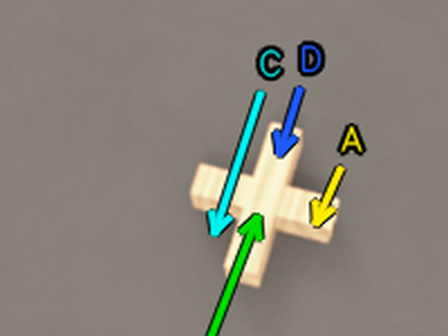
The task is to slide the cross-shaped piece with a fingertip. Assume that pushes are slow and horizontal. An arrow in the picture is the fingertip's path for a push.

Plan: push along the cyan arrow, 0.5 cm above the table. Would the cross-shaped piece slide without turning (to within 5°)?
No
